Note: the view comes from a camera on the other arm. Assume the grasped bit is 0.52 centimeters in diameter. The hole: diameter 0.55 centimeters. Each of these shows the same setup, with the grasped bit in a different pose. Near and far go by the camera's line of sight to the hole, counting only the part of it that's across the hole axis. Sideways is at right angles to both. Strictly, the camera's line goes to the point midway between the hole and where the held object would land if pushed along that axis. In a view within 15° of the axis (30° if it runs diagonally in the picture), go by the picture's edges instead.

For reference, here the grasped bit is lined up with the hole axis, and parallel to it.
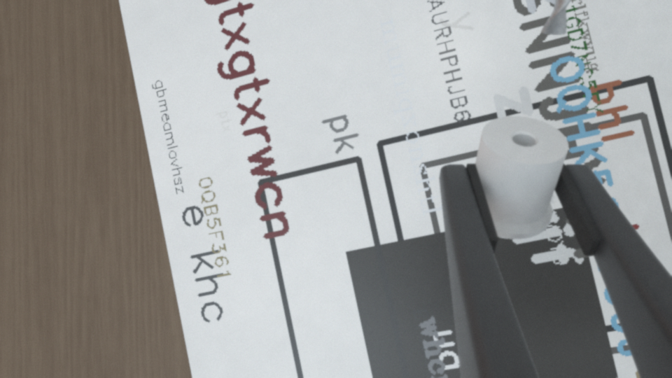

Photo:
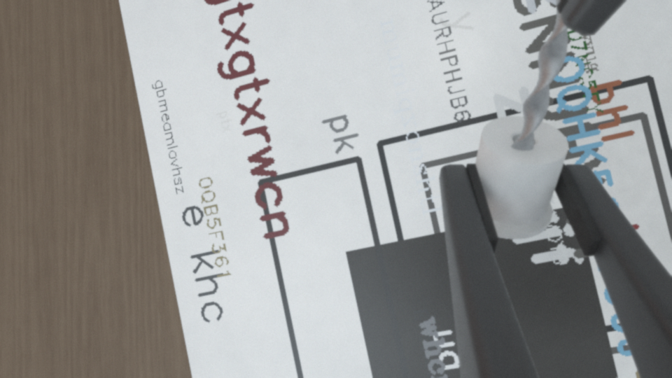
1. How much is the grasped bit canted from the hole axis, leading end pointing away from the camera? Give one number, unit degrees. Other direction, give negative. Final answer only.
7
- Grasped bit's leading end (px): [522, 147]

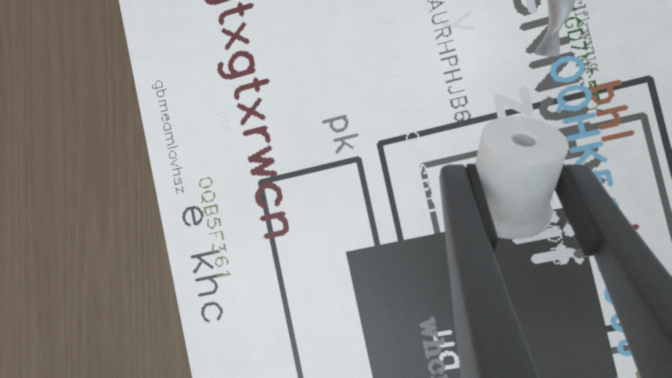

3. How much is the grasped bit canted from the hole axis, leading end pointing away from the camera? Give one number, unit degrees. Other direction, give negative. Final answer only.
0

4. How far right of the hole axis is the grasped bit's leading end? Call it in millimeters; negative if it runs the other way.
-0.1
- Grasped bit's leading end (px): [546, 54]

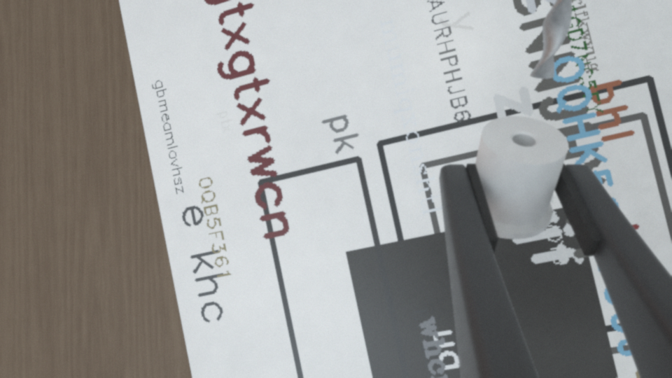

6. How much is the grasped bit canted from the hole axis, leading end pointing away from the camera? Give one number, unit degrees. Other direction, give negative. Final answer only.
3
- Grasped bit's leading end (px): [541, 75]
